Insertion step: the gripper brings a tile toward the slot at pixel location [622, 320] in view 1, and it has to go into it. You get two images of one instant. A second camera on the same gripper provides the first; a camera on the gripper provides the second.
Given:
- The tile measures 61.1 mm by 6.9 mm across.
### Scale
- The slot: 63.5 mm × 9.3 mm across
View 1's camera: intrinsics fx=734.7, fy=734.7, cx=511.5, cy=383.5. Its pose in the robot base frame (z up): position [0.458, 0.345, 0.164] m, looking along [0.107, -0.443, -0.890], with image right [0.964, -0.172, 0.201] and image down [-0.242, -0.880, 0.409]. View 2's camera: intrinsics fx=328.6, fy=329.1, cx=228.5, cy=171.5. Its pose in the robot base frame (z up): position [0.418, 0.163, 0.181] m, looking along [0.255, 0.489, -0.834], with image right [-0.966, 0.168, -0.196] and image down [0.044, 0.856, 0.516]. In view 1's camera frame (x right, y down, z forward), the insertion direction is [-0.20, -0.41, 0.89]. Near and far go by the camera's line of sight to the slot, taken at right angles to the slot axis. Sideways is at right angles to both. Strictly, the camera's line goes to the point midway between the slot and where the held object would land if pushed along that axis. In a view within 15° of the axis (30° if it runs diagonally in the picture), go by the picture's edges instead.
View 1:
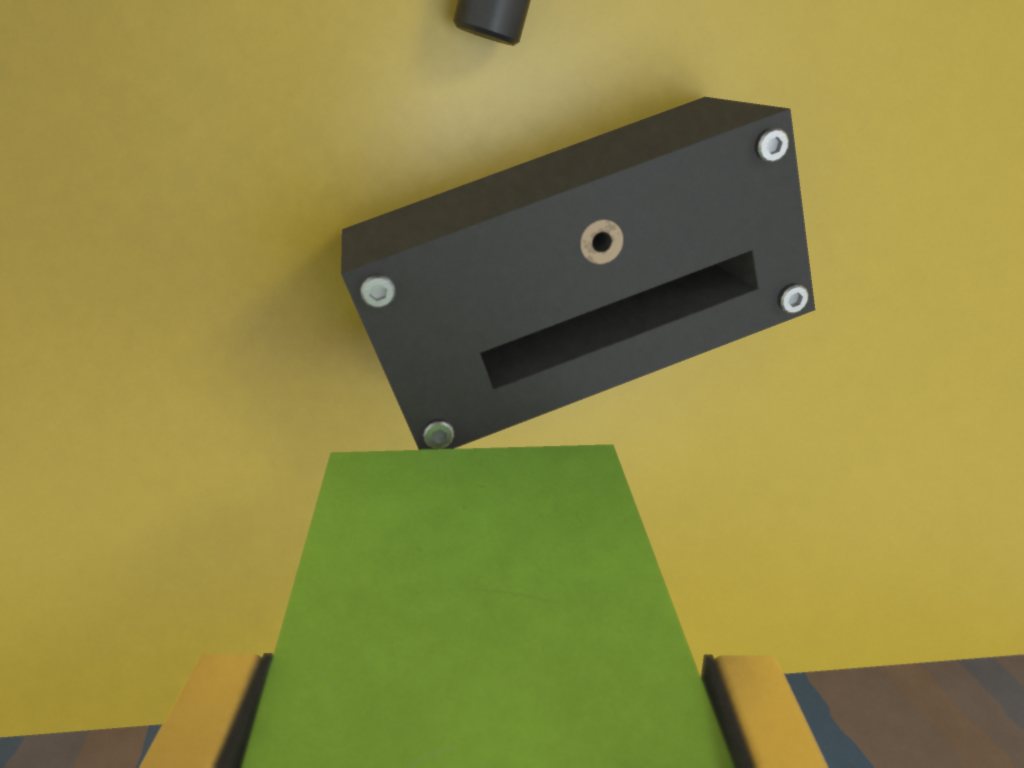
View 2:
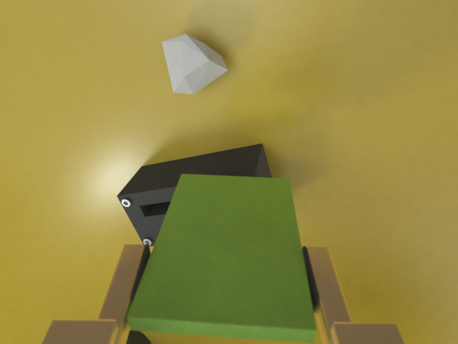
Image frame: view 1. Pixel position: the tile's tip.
[473, 461]

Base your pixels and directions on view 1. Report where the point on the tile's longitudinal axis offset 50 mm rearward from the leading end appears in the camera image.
[481, 632]

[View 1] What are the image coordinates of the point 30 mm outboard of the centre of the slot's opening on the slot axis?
[677, 374]

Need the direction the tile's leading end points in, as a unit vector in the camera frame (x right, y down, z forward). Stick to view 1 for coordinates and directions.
[-0.07, -0.45, 0.89]

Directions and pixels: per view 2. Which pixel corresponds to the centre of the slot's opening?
[183, 205]

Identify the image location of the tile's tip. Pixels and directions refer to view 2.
[234, 181]

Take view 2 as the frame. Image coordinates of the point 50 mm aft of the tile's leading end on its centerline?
[229, 240]

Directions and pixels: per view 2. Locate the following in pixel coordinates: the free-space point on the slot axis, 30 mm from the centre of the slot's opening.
[167, 237]

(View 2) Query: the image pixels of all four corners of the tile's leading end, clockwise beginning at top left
[181, 173], [289, 178], [288, 188], [182, 183]

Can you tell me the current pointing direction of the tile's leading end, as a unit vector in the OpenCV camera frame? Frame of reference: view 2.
[0.07, -0.50, 0.87]

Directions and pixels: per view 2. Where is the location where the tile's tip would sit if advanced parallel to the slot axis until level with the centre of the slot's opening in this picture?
[236, 175]

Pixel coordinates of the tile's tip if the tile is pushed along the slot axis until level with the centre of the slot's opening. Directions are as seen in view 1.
[469, 446]

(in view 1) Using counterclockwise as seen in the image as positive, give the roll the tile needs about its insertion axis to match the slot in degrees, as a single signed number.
18

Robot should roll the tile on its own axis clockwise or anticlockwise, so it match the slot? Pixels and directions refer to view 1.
anticlockwise

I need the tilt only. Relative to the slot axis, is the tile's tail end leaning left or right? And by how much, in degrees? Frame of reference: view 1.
Left, 8°

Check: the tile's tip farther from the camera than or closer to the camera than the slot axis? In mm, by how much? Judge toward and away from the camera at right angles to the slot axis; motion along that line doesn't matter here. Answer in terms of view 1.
Farther, 8.1 mm

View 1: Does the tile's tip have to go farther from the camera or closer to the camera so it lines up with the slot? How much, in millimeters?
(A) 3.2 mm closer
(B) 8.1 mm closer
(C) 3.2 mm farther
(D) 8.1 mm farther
B

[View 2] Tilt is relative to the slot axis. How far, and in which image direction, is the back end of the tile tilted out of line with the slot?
6° to the right

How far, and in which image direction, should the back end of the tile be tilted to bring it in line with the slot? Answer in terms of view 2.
6° to the left

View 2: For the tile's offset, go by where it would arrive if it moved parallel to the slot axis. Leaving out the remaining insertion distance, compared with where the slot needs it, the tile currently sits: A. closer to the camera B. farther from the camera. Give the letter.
A
